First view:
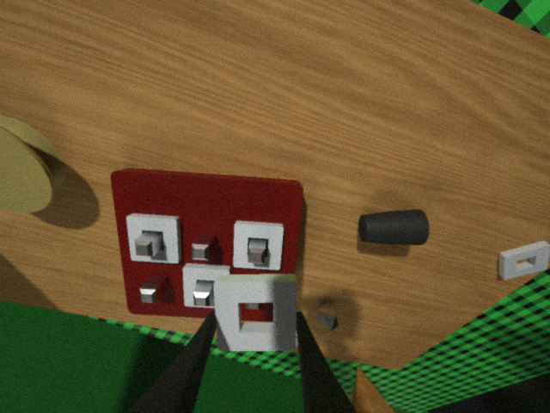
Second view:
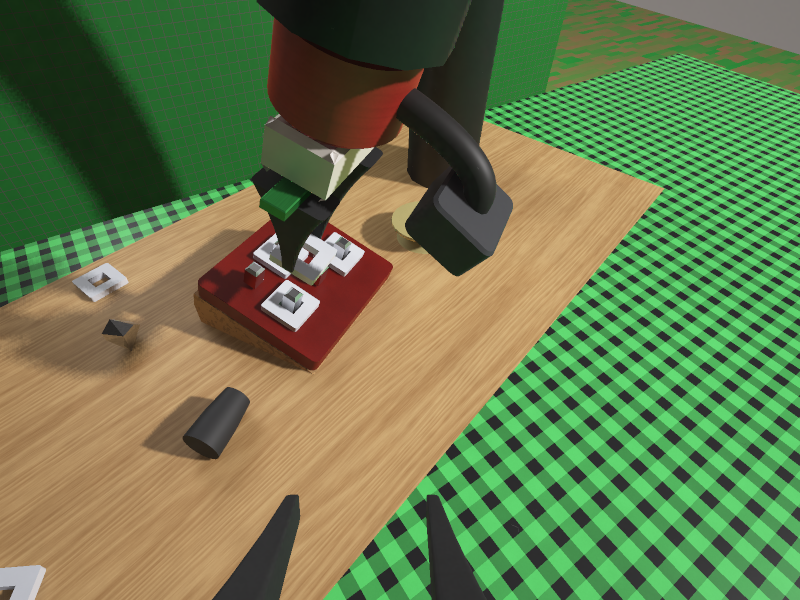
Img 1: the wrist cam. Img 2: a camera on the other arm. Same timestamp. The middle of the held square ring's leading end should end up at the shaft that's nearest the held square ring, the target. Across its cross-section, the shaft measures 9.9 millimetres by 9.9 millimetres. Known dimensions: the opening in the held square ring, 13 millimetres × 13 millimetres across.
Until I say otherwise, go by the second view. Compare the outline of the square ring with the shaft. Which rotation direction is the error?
Counterclockwise
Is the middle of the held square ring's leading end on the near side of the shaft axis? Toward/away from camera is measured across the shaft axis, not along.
Yes
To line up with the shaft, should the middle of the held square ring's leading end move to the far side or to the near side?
Far side
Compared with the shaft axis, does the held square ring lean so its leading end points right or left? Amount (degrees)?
Left, 3°
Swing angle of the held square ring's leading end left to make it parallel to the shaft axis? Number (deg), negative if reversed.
-3
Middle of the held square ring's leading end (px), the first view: (257, 308)
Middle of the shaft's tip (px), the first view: (256, 257)
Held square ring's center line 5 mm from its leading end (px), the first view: (256, 316)
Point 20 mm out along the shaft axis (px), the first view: (253, 276)
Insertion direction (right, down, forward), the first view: [0.00, -0.30, 0.95]
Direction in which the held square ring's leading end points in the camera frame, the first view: [0.00, -0.25, 0.97]
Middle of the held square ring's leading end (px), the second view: (303, 257)
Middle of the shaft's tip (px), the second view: (293, 293)
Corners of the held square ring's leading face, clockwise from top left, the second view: (295, 230), (335, 255), (311, 286), (267, 259)
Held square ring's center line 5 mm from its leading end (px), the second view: (304, 252)
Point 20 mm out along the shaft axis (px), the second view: (297, 276)
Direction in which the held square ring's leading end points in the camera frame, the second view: [-0.36, 0.52, 0.77]
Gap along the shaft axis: 45 mm
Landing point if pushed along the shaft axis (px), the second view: (293, 298)
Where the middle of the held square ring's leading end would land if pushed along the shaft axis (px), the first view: (262, 254)
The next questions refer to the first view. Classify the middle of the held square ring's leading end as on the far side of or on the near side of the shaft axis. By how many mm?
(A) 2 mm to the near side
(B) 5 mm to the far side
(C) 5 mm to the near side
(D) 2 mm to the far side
A
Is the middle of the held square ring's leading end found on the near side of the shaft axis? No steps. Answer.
Yes
